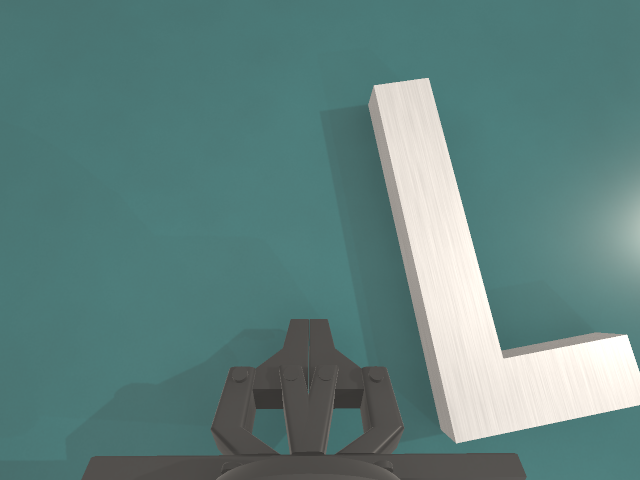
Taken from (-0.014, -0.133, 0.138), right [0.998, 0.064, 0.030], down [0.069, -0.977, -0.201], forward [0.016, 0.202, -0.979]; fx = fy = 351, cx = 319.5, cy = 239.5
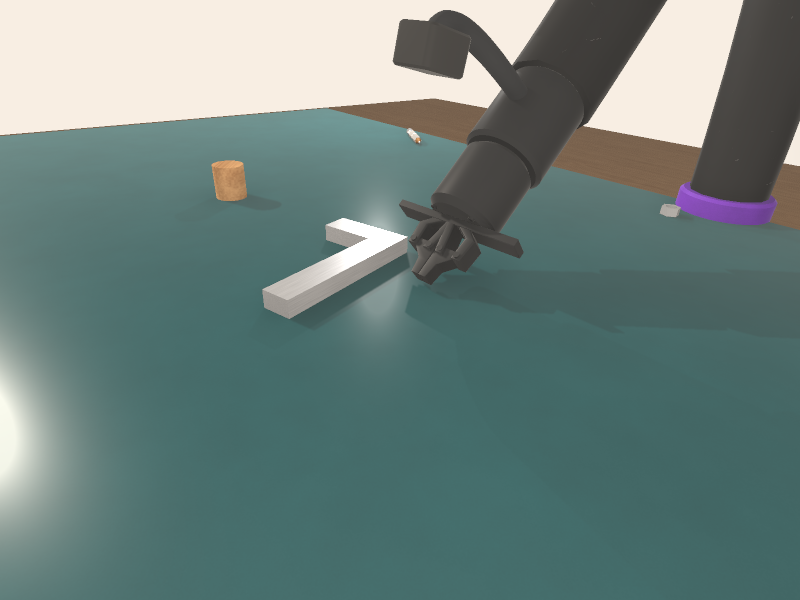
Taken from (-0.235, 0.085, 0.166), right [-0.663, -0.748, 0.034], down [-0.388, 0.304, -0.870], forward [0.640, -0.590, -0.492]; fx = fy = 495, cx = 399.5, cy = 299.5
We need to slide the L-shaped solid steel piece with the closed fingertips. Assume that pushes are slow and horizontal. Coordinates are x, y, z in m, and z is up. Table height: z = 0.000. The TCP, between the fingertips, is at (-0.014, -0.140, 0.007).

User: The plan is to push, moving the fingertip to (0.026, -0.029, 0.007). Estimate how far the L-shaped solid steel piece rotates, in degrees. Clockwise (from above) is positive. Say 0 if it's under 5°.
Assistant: 23

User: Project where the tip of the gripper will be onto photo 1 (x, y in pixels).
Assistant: (419, 69)

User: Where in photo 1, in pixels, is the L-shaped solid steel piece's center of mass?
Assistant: (465, 277)
